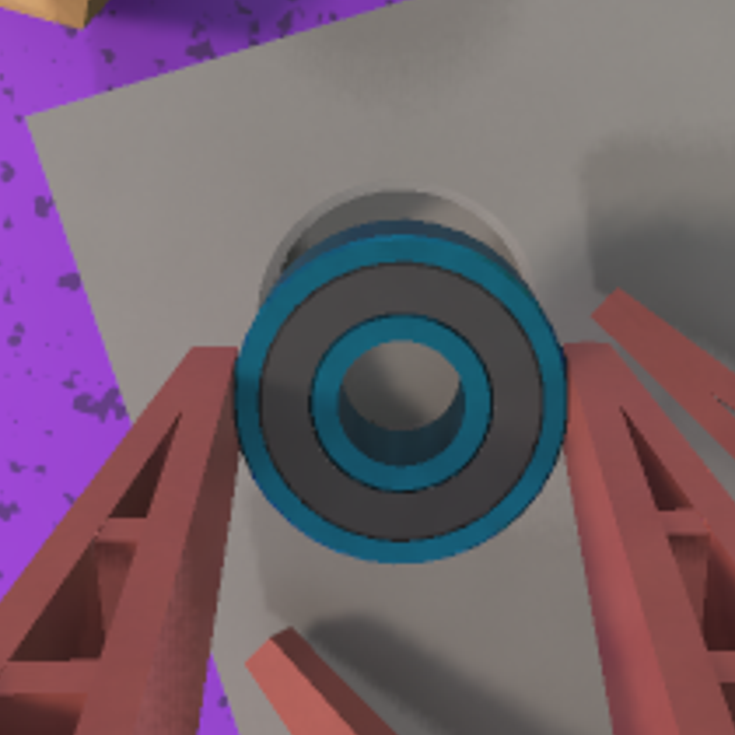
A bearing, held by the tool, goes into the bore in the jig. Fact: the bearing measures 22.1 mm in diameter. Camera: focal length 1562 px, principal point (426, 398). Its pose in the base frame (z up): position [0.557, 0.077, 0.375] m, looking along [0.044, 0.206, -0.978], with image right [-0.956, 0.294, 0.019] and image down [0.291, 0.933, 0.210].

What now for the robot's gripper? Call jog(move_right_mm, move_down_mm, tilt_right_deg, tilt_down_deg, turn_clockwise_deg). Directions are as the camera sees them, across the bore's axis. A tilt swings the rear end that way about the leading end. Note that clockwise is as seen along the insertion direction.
jog(-0.1, -0.1, 0, 0, 0)

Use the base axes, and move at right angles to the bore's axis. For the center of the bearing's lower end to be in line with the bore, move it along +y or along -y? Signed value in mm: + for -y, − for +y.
0

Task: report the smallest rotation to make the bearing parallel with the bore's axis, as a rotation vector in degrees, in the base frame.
[0, 0, 0]

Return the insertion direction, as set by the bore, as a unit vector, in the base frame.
[0.00, 0.00, -1.00]
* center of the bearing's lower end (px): (401, 373)
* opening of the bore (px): (399, 323)
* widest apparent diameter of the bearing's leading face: 308 px
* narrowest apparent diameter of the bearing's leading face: 300 px
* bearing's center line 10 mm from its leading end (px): (401, 404)
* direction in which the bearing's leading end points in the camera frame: [-0.02, -0.21, 0.98]
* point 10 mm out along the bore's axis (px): (400, 344)

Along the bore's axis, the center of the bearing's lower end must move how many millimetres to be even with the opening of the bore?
Can't tell exactly from nearly end-on: roughly 17 to 31 mm. A look from the side would help.
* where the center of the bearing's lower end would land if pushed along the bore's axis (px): (400, 325)
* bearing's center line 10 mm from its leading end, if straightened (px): (401, 403)
